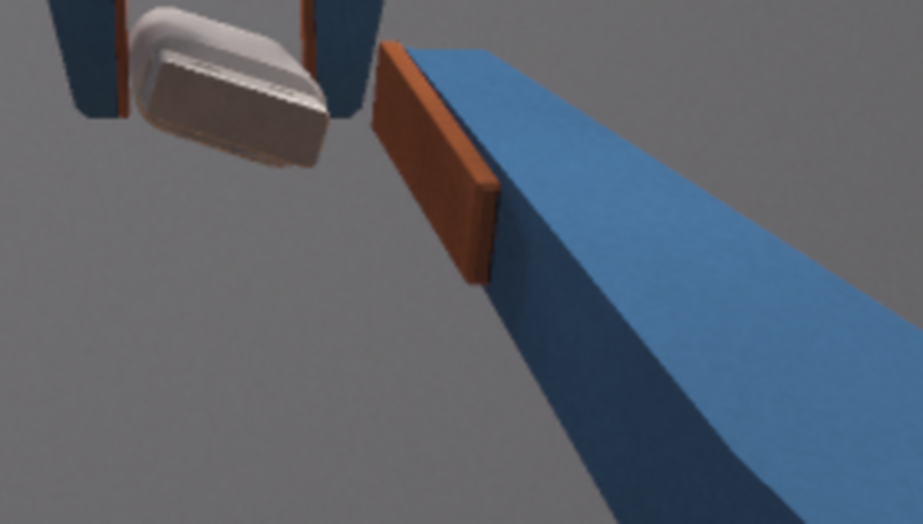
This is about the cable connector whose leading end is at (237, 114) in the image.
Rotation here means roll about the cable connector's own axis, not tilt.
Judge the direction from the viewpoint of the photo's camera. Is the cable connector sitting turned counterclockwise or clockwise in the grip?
Clockwise
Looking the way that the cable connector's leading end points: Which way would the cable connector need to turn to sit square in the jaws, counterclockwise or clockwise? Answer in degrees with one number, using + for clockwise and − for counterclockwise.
+18
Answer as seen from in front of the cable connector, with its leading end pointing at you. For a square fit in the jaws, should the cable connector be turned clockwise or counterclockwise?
Counterclockwise
